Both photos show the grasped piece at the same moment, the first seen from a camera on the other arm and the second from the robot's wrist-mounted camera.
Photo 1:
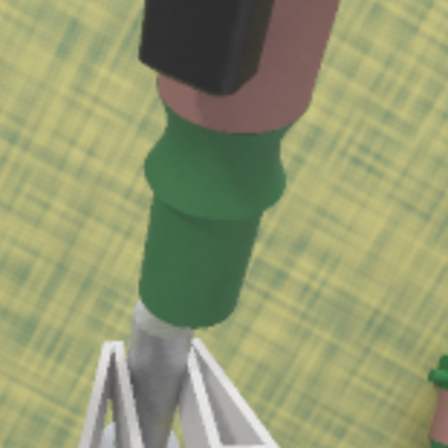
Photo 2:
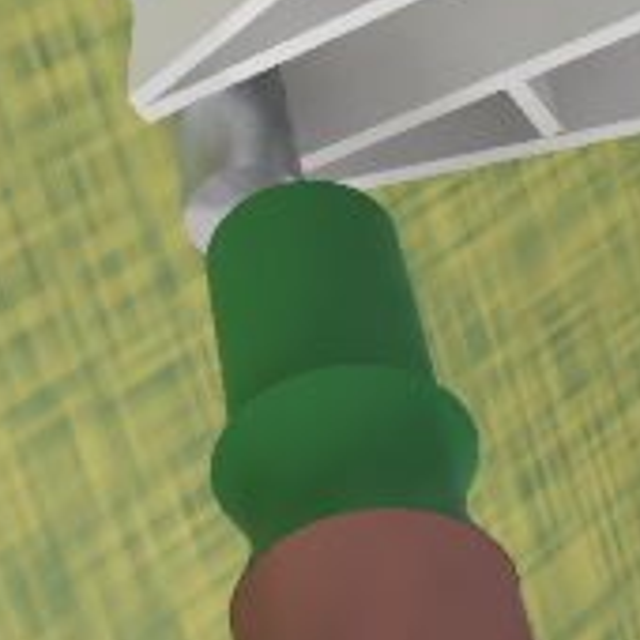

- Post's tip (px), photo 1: (165, 314)
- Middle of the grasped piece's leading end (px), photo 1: (187, 292)
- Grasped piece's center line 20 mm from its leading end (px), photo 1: (209, 193)
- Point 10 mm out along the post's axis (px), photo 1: (174, 272)
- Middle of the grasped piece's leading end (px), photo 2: (301, 254)
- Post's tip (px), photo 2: (247, 215)
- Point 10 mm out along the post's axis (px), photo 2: (260, 291)
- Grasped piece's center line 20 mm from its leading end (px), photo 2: (337, 428)
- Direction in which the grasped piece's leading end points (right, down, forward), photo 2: [0.00, -0.62, 0.78]
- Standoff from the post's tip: 10.3 mm
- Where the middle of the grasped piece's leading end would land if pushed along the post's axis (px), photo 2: (285, 177)
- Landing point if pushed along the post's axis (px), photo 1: (178, 336)

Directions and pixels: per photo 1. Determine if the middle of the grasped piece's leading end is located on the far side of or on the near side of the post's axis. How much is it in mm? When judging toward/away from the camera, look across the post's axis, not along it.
4.2 mm to the near side

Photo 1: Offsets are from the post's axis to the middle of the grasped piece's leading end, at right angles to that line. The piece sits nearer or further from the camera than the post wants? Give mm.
Nearer, 4.2 mm.
